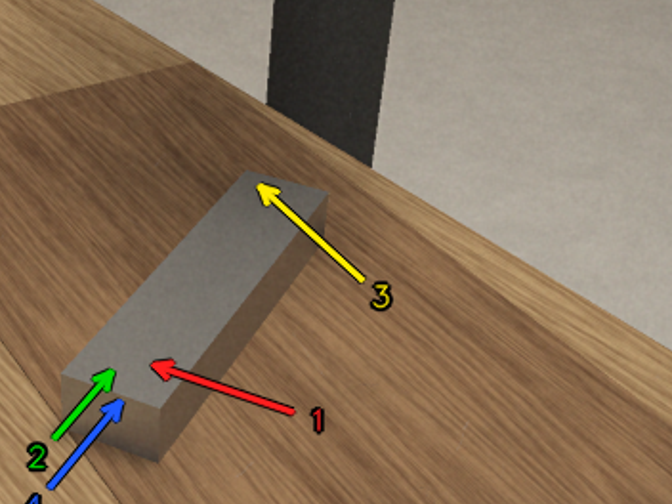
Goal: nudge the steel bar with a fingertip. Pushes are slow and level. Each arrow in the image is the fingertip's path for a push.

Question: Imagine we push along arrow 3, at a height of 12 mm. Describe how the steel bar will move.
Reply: It slides, and turns counterclockwise by about 20° (seen from above).
